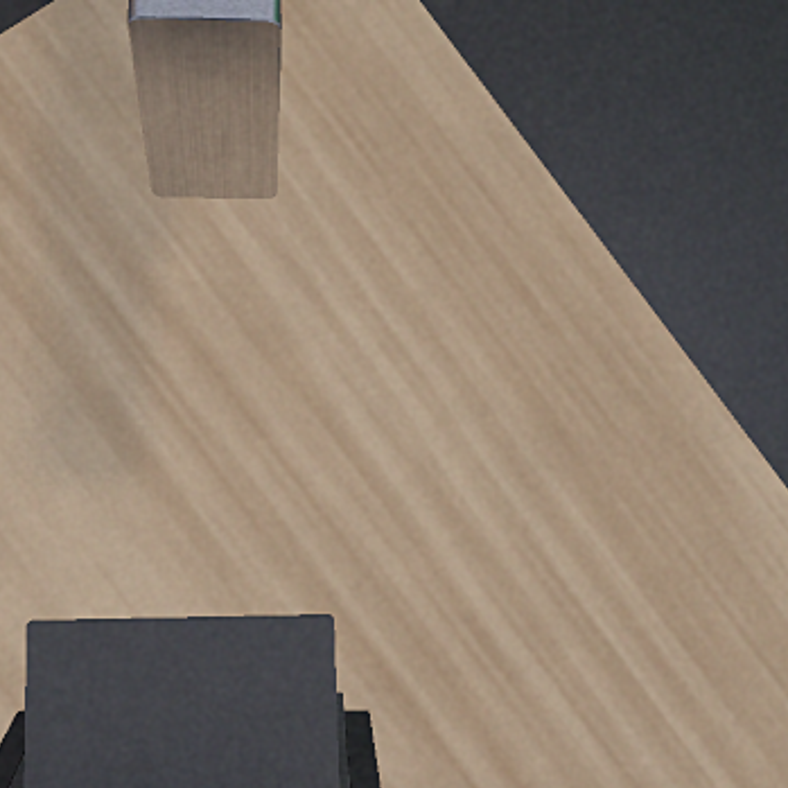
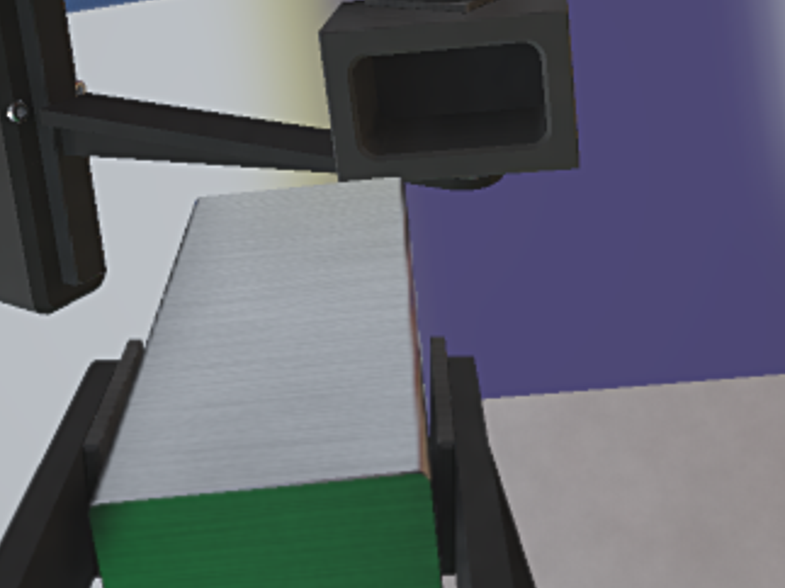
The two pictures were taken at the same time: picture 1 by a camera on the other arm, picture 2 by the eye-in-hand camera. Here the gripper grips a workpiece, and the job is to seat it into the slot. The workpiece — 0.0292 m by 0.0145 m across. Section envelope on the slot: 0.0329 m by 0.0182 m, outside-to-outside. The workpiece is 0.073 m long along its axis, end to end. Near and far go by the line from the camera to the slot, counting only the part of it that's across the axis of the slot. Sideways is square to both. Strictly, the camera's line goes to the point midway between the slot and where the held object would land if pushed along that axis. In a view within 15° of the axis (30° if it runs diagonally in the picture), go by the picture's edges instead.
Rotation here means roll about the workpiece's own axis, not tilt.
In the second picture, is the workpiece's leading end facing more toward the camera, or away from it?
Away
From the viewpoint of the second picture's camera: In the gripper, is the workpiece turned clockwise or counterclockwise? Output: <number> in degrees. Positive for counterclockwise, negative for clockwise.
5
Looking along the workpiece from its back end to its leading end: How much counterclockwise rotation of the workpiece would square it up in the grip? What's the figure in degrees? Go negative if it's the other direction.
-5
